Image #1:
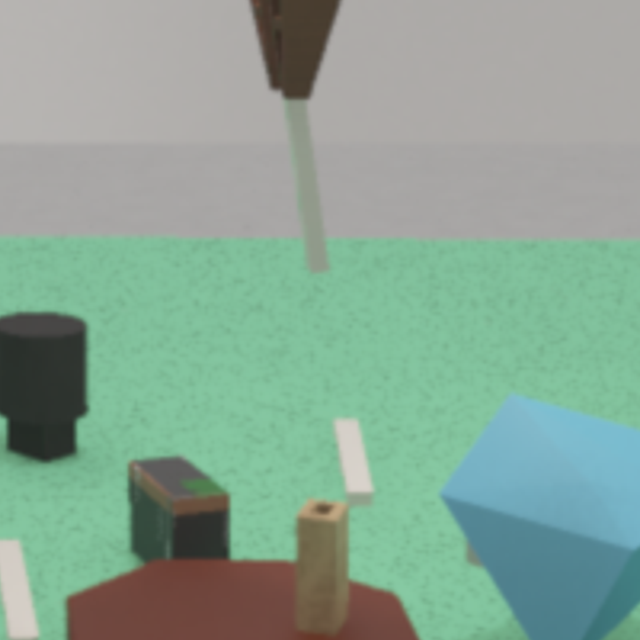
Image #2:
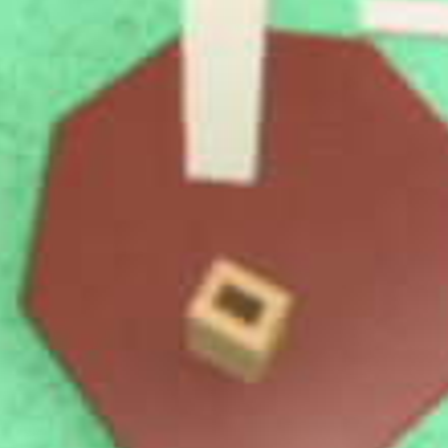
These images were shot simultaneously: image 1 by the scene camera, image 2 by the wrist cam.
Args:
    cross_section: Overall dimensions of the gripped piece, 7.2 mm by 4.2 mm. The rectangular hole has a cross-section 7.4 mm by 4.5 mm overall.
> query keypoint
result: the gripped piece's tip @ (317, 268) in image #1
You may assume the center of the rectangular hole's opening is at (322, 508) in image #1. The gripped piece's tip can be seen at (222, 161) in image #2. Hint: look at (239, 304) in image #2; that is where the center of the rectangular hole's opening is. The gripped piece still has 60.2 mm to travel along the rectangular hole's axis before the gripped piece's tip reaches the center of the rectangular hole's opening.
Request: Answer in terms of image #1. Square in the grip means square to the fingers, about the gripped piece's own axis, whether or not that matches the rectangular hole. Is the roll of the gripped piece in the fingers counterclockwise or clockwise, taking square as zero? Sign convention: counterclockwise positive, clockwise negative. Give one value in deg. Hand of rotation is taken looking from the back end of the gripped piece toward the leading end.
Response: -5.0
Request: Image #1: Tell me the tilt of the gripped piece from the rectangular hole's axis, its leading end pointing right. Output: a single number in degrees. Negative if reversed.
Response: 7.8
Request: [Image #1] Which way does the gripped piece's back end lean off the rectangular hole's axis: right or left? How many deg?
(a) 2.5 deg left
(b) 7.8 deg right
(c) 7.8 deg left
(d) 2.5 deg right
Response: c
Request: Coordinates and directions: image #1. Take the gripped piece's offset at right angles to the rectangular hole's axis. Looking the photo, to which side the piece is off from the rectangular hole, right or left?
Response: Left
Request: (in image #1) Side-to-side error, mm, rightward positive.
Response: -1.3 mm
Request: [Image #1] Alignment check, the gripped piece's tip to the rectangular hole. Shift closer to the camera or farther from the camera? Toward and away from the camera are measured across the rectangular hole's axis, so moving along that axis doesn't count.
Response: Farther
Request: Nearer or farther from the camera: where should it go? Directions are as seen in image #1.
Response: farther
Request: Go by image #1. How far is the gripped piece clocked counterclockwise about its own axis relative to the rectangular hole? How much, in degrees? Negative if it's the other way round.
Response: 23.8
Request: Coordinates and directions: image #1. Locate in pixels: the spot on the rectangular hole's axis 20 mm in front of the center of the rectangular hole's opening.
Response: (322, 428)
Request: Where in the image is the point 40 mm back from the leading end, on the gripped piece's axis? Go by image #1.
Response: (294, 102)
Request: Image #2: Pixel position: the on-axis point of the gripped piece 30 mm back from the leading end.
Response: (225, 12)
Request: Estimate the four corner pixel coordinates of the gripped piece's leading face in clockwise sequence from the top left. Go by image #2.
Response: (191, 142), (255, 147), (252, 181), (187, 176)
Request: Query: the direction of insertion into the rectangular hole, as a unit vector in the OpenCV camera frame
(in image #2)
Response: [-0.02, 0.47, 0.88]
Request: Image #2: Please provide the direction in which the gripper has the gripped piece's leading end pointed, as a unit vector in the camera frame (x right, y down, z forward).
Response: [-0.02, 0.59, 0.81]
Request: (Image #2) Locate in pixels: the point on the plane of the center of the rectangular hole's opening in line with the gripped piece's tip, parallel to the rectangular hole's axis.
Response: (219, 289)
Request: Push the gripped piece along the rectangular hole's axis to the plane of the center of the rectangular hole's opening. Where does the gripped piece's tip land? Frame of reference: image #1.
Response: (316, 513)
